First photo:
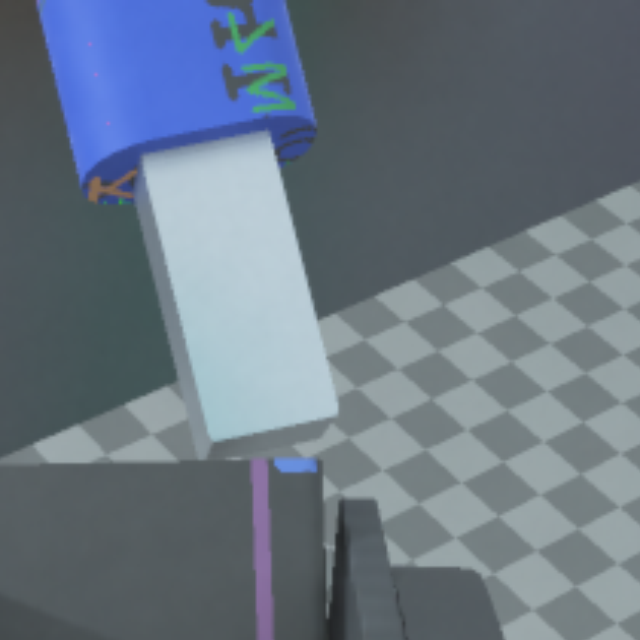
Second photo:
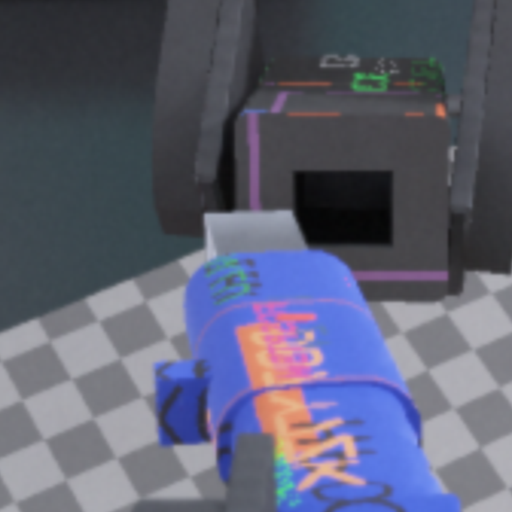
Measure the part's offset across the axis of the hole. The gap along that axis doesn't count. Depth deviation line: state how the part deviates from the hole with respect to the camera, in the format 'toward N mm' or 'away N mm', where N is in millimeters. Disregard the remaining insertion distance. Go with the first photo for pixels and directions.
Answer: away 3.2 mm
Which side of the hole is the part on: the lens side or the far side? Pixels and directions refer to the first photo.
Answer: the far side
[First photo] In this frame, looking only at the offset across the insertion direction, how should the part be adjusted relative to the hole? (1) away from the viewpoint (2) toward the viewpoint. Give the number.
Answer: 2
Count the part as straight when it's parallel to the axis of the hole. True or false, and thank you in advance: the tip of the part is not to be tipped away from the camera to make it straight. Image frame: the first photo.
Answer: False
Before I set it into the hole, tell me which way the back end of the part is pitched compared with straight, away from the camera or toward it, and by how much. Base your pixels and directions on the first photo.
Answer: Away from the camera by 4°
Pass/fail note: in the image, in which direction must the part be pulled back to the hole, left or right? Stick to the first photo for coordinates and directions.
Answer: Left
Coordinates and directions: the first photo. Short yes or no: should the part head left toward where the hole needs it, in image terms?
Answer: Yes
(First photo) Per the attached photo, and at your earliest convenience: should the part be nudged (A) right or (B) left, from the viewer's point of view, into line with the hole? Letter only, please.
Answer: B
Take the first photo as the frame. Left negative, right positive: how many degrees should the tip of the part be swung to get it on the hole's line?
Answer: -12°
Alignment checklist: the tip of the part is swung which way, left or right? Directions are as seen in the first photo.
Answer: right
